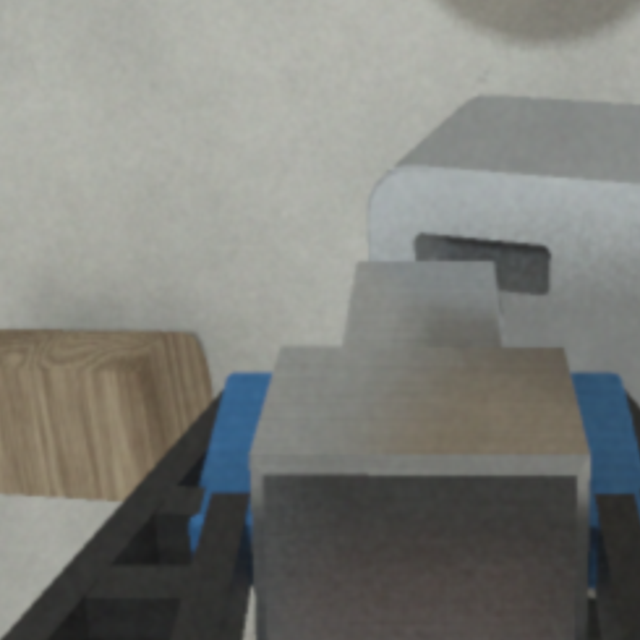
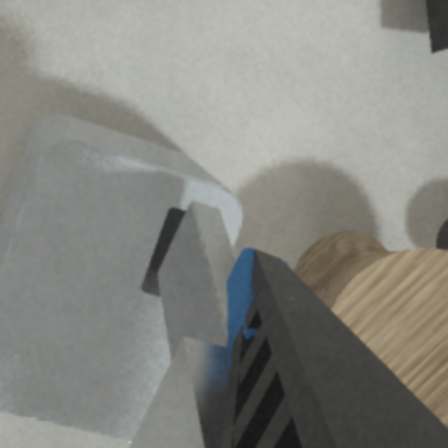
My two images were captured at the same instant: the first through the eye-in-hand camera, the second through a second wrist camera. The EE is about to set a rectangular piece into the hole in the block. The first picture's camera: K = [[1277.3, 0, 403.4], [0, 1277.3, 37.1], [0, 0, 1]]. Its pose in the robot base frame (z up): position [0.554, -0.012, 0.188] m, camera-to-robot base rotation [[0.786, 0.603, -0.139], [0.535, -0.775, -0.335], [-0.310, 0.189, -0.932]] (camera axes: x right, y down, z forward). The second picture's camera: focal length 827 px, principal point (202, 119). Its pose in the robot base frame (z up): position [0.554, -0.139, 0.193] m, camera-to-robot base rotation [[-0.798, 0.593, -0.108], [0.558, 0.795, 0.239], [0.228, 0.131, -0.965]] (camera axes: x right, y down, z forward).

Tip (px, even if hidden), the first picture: (425, 283)
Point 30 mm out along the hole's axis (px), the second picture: (206, 307)
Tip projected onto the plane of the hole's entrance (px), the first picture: (444, 259)
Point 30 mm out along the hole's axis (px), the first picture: (408, 365)
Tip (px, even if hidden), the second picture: (188, 241)
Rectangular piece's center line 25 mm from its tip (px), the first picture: (424, 371)
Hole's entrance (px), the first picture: (481, 263)
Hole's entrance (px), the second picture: (170, 253)
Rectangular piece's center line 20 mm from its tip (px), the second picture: (203, 307)
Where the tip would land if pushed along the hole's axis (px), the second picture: (179, 230)

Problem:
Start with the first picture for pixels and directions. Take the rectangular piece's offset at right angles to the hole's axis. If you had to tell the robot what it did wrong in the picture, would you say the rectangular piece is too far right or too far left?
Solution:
I'd say it's too far left.

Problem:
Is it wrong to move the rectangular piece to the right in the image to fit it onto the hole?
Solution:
No
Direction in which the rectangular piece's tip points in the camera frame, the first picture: [0.02, -0.17, 0.98]
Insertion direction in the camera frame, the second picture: [-0.23, -0.13, 0.96]

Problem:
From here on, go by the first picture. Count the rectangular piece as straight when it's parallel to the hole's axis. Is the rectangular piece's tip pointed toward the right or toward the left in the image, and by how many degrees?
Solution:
Toward the left, 17°

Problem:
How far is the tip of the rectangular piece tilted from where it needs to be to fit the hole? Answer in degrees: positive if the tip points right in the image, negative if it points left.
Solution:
-17°

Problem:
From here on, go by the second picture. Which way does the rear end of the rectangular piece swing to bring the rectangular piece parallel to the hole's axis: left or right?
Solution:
Right
